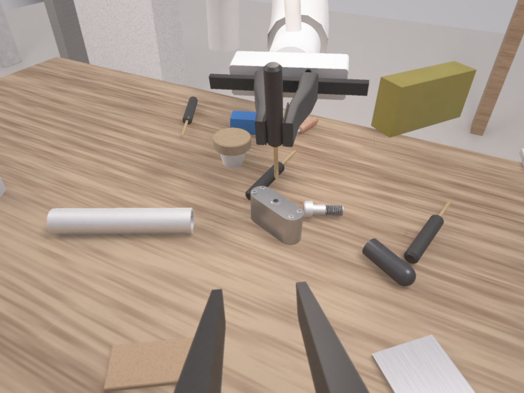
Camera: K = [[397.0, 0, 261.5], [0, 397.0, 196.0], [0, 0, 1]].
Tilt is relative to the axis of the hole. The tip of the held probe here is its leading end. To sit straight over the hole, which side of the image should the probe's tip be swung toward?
Left
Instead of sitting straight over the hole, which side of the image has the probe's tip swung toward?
Right
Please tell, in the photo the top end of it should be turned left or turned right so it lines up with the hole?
right
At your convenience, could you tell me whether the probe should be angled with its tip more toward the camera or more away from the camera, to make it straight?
Toward
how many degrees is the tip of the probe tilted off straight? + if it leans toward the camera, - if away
-7°
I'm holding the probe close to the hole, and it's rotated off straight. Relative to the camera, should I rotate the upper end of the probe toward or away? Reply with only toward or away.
away
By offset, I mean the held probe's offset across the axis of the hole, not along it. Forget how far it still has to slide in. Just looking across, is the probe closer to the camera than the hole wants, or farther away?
closer
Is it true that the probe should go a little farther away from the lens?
Yes
